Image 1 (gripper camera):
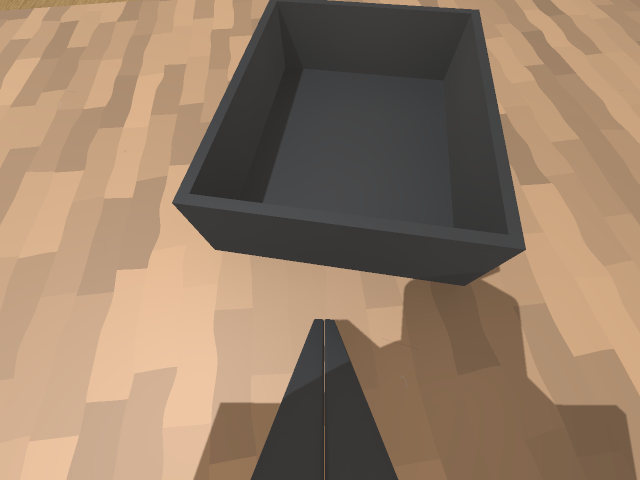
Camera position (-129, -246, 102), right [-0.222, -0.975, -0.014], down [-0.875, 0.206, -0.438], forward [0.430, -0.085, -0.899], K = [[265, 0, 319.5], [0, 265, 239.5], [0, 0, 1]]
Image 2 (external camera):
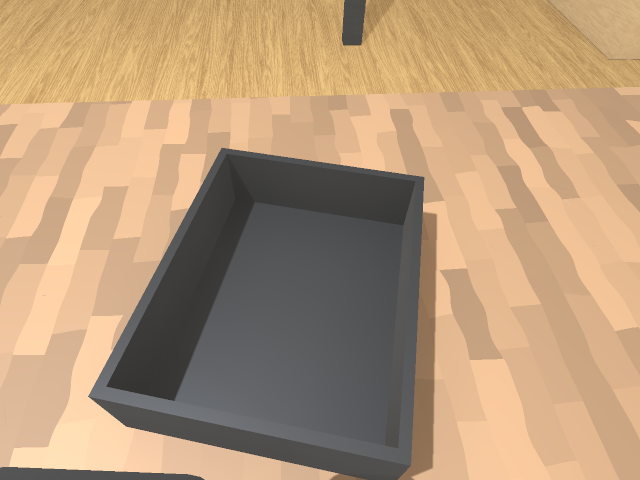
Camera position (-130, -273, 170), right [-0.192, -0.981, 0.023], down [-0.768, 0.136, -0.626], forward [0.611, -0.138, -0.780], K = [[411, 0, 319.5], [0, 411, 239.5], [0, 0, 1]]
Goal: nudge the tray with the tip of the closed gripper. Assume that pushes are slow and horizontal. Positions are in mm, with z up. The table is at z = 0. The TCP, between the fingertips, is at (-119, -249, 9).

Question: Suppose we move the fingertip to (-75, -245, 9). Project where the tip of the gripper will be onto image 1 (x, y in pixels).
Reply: (290, 225)

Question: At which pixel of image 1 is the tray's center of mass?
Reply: (353, 132)

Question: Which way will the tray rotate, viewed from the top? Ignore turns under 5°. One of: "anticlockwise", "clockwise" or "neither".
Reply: clockwise

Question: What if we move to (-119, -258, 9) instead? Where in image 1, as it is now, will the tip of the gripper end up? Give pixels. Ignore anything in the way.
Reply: (352, 330)

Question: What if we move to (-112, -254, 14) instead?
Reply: (335, 307)

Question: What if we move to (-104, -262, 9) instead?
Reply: (349, 284)

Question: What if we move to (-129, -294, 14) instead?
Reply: (472, 331)
